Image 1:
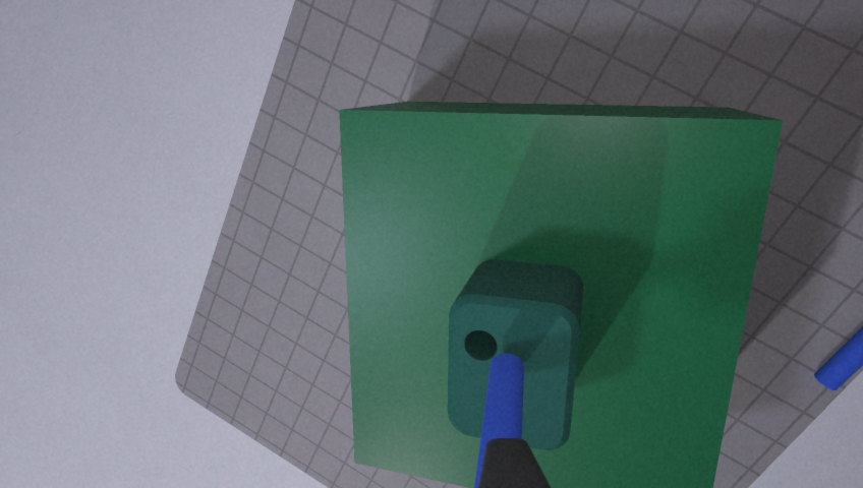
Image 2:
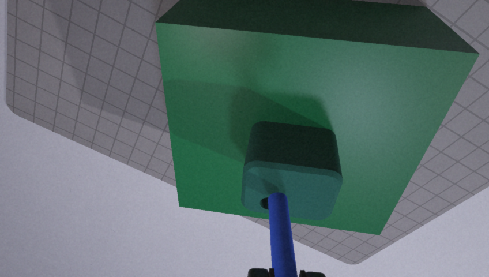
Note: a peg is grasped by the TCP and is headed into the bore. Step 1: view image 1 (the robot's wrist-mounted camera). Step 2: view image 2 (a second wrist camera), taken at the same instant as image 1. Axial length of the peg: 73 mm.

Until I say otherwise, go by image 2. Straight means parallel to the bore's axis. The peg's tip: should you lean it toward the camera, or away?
toward
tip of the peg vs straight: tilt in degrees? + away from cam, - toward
+6.3°
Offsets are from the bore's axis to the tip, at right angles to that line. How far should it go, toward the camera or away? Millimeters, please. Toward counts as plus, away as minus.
-8.1 mm
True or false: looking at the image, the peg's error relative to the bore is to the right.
True
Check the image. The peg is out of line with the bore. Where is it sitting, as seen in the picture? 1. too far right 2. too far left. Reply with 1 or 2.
1
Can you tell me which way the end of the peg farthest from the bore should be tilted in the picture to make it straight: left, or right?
Left
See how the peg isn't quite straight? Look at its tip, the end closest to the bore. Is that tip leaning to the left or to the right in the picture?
Left
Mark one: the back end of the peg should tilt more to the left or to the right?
left
